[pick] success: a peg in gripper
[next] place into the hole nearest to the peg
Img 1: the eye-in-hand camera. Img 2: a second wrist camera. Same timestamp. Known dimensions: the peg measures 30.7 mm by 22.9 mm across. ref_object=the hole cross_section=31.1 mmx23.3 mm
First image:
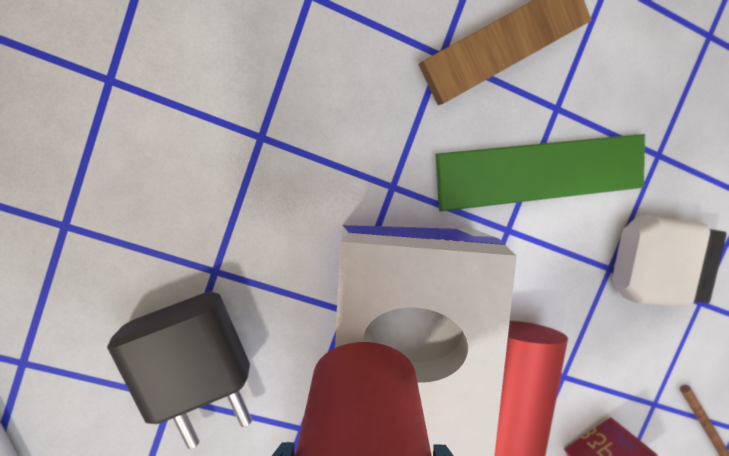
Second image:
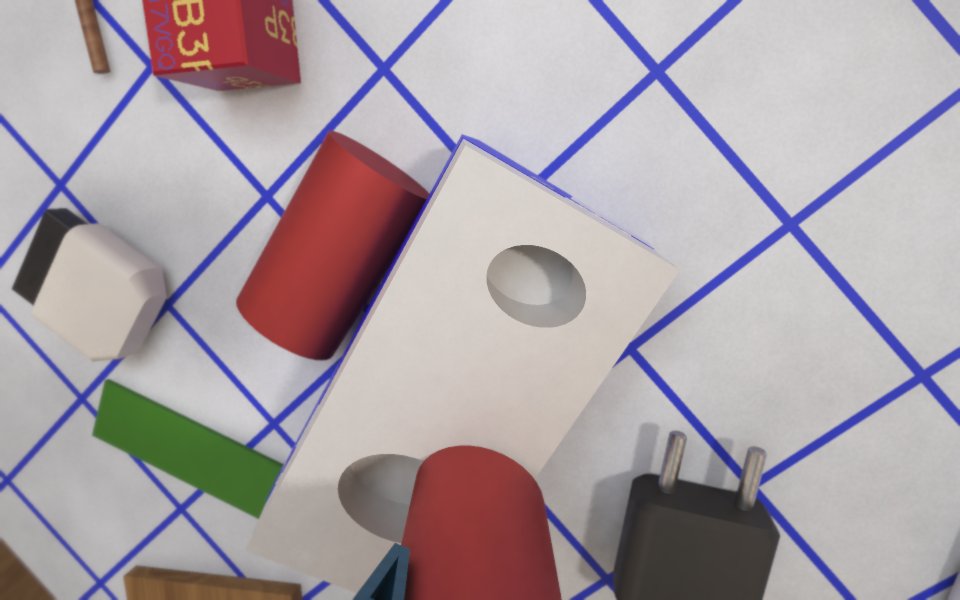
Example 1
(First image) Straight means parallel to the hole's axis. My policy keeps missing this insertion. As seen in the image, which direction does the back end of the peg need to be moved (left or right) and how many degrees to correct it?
Left, 6 degrees

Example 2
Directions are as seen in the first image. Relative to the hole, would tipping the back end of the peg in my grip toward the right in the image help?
No

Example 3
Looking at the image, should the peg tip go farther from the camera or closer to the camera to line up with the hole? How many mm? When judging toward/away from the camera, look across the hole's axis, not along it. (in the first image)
11 mm closer

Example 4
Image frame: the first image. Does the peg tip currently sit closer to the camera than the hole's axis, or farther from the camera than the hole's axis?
Farther

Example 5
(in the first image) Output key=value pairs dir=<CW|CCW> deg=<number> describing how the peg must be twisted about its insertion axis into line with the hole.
dir=CW deg=3

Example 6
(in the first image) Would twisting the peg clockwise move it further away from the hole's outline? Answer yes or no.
No

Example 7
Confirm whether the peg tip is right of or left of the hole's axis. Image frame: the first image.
Left

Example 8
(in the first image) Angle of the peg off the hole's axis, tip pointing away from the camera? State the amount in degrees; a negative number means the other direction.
-4

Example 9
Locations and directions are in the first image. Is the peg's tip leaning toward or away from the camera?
It's leaning toward the camera.
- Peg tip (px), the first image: (364, 377)
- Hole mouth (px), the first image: (414, 345)
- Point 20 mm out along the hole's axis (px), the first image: (414, 377)
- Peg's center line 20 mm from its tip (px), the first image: (364, 420)
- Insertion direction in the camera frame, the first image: [0.11, -0.14, 0.98]
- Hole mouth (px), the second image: (403, 500)
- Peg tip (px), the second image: (480, 495)
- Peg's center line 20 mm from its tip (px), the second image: (479, 552)
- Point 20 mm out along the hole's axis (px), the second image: (396, 567)
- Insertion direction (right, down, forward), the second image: [-0.05, -0.33, 0.94]
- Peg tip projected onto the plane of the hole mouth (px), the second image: (479, 490)
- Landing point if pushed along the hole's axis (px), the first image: (365, 374)

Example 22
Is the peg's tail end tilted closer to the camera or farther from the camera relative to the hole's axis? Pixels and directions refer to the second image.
Closer

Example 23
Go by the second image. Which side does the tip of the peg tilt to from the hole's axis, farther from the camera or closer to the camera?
Farther

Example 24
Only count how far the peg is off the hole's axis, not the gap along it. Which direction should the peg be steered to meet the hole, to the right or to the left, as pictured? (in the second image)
It should be steered to the left.

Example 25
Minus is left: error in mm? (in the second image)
17 mm
